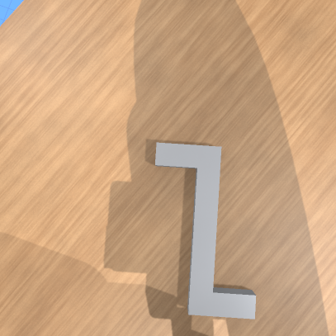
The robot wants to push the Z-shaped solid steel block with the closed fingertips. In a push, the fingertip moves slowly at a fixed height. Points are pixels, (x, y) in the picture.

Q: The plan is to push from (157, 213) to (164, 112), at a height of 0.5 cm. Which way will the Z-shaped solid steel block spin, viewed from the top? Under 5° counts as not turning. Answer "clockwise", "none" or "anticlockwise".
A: clockwise

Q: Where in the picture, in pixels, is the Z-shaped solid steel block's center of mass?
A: (204, 228)

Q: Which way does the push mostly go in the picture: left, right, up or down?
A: up
